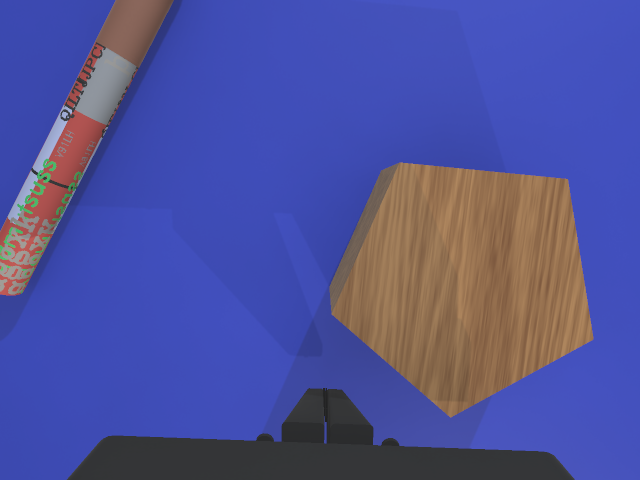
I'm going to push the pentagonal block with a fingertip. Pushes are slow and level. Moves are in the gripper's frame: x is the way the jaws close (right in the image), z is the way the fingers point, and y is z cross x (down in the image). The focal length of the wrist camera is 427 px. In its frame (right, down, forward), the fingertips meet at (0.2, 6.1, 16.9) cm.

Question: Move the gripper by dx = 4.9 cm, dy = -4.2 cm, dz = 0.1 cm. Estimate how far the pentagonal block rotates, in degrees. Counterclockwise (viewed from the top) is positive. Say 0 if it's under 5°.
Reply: 28
